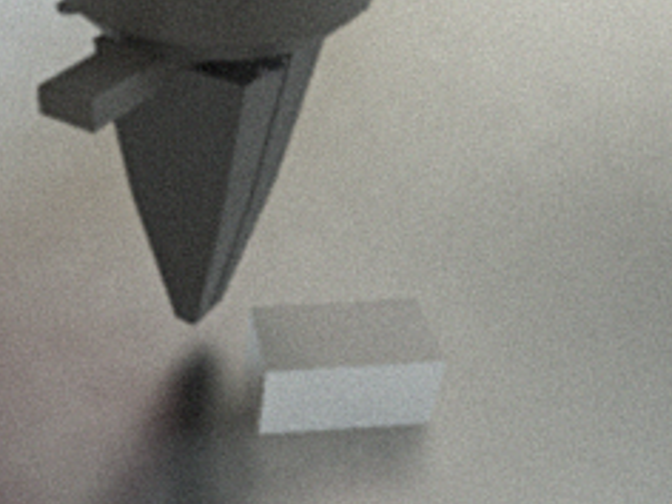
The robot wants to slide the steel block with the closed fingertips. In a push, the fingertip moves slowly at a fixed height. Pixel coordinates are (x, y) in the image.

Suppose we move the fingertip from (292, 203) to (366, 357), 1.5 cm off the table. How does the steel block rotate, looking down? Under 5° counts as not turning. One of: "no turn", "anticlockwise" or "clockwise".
clockwise
